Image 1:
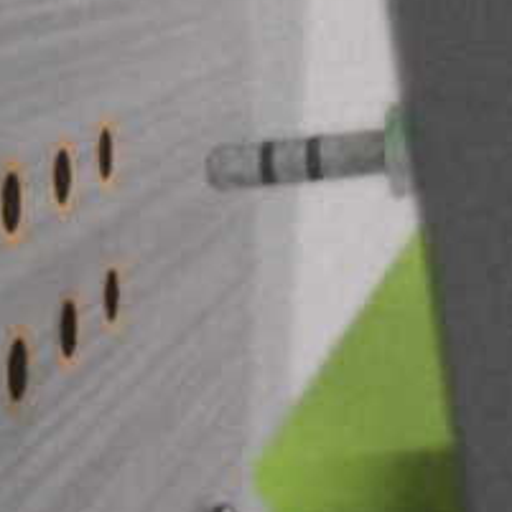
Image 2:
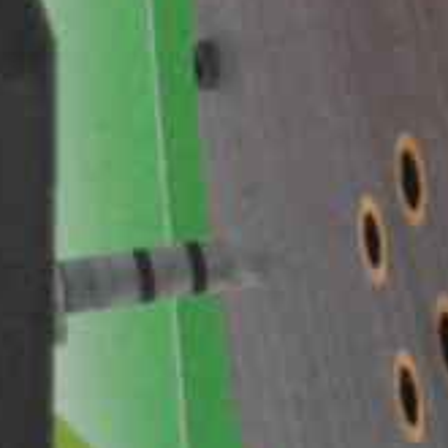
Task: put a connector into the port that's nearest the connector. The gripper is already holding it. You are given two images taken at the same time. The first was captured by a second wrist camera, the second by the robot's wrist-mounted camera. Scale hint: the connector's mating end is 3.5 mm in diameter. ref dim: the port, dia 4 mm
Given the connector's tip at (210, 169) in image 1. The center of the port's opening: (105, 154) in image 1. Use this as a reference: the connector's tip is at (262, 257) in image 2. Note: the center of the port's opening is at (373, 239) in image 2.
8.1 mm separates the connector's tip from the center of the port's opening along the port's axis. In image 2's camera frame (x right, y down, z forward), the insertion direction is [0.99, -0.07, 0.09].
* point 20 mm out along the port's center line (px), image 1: (368, 130)
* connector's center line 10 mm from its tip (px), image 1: (341, 155)
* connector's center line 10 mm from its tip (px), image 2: (114, 279)
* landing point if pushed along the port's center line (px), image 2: (382, 246)
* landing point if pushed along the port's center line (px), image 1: (101, 179)
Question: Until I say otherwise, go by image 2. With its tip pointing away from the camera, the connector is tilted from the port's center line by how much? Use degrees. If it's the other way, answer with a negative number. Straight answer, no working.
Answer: 0
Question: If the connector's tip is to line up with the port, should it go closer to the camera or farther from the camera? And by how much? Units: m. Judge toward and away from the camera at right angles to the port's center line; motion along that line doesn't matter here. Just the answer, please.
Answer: 0.0020 m farther
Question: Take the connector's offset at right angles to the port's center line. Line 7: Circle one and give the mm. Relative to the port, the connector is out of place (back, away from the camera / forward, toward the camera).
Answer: Forward, toward the camera, 2.0 mm
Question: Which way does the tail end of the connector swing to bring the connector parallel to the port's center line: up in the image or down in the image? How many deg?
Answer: 3 deg up
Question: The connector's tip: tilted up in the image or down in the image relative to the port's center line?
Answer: up
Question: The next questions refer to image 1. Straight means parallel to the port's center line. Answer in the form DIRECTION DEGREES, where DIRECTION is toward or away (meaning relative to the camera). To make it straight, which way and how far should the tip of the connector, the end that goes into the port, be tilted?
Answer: toward 3
